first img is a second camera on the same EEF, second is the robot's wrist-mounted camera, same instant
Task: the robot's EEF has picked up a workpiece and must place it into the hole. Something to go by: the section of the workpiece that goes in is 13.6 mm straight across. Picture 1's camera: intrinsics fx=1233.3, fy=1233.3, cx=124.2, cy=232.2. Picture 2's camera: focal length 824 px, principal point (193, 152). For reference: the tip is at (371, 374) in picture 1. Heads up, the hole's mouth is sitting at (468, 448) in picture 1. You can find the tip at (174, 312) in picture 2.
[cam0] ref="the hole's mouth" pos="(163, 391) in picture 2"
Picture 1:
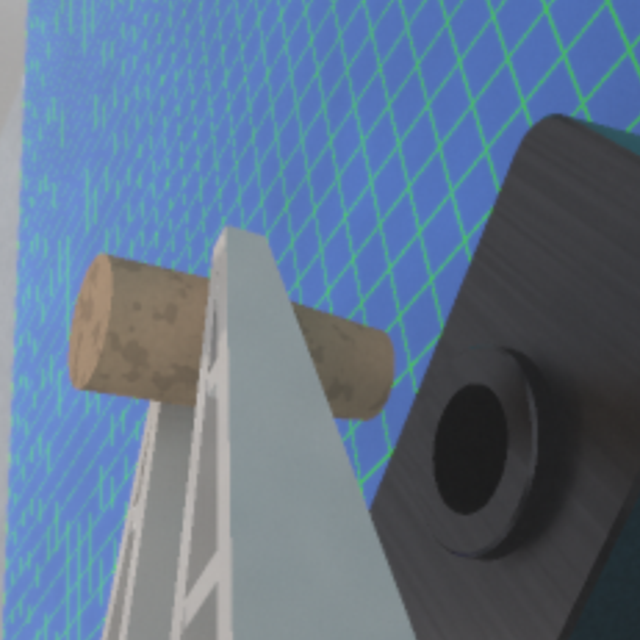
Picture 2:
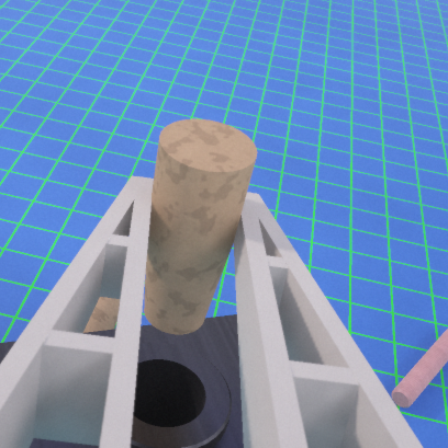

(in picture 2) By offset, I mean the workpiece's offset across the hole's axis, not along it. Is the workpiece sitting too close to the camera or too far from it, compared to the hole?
Too far

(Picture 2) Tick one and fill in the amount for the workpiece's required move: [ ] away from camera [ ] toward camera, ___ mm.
Toward camera, 8.4 mm

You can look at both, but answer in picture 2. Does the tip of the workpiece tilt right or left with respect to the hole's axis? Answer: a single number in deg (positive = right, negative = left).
0.0

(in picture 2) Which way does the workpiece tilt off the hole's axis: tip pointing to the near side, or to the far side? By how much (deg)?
0.0°

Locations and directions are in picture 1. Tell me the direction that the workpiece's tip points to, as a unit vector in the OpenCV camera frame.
[0.94, 0.20, 0.27]

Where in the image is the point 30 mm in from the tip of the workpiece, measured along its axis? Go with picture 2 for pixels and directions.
(204, 161)

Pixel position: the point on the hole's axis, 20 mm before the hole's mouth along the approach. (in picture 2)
(182, 300)

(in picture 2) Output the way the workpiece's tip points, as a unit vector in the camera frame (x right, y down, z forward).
[-0.16, 0.84, 0.52]

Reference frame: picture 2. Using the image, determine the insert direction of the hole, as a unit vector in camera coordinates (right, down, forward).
[-0.16, 0.84, 0.52]

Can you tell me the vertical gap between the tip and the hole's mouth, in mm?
9.7 mm

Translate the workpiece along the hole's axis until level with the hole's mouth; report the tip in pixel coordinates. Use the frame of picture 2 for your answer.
(166, 354)

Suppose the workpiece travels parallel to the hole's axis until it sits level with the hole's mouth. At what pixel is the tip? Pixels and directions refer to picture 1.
(447, 389)
